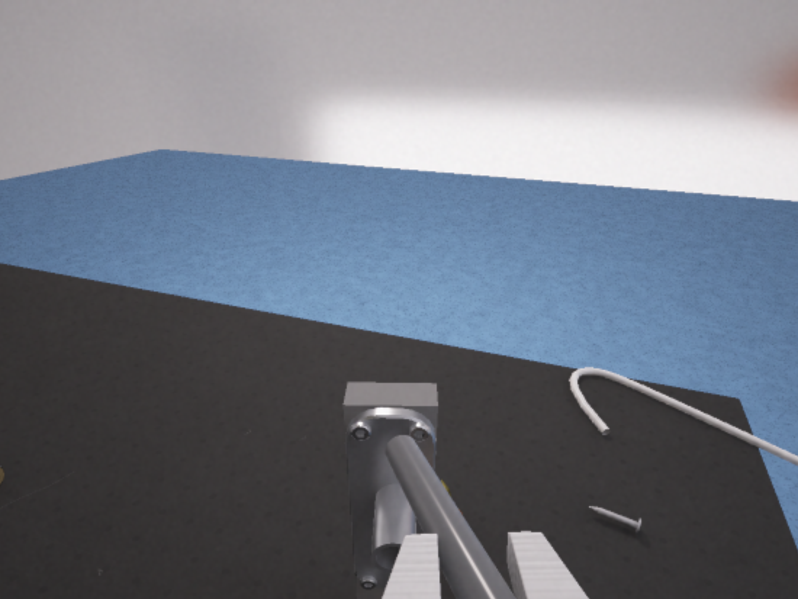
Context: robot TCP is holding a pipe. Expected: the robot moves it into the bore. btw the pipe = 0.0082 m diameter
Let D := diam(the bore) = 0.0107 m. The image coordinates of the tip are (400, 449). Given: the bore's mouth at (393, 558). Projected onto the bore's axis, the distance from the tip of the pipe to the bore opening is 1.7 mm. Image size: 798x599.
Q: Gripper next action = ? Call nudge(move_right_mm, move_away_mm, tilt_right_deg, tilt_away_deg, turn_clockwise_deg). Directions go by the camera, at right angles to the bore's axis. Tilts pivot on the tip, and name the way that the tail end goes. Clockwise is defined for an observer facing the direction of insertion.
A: nudge(-1.0, 44.8, -16, 15, 0)
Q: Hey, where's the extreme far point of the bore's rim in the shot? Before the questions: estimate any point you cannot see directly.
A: (393, 569)
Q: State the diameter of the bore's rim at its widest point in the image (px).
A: 35 px
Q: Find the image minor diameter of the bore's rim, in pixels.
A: 23 px
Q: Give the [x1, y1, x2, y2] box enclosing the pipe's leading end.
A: [385, 434, 416, 464]
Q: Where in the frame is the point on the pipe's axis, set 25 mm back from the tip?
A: (432, 505)
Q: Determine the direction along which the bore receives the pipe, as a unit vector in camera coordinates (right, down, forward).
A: [0.00, -0.51, 0.86]
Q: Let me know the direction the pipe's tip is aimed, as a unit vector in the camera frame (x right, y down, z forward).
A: [-0.28, -0.27, 0.92]
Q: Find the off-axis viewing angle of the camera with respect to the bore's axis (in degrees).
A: 54°
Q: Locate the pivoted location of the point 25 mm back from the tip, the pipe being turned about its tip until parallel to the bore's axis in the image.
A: (398, 532)
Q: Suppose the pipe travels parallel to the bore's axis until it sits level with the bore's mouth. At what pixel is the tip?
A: (401, 445)
